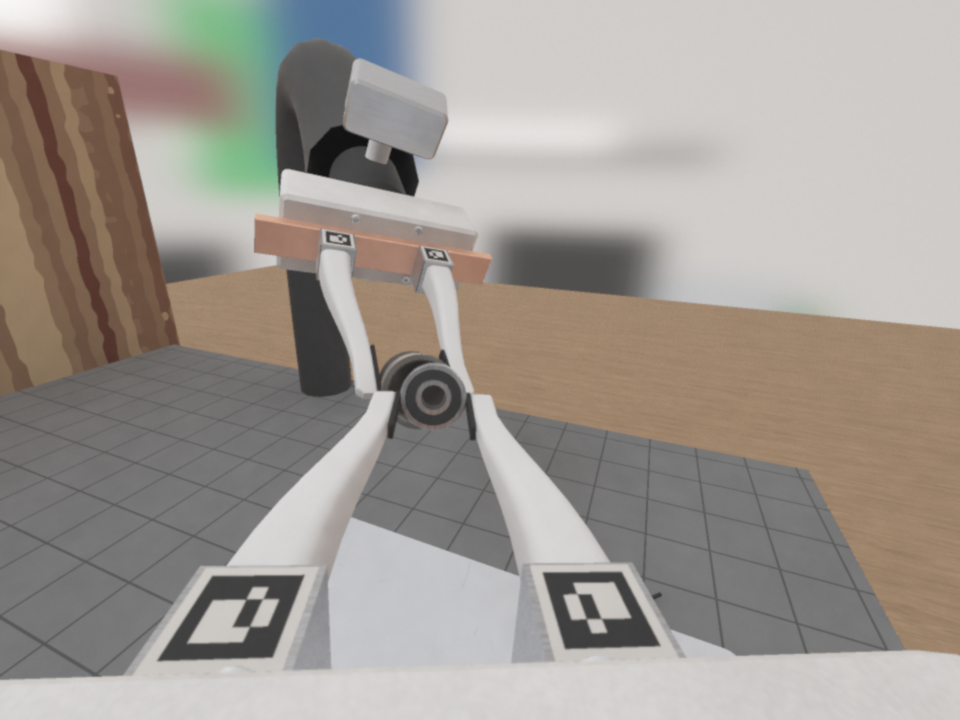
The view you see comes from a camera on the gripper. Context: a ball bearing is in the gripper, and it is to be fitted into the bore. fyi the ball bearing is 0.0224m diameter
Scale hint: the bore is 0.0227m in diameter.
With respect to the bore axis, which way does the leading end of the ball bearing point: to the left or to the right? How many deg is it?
Right, 10 degrees
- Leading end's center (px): [433, 393]
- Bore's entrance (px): [420, 392]
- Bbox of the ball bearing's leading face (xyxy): [402, 362, 464, 424]
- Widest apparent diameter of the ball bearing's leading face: 62 px
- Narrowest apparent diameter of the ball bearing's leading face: 61 px
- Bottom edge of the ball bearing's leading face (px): [433, 424]
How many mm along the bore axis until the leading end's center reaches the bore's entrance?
Unclear from nearly end-on: probably 0 to 14 mm. A side view would settle it.
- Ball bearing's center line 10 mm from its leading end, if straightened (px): [438, 397]
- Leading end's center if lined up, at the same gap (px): [422, 394]
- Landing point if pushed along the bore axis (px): [431, 391]
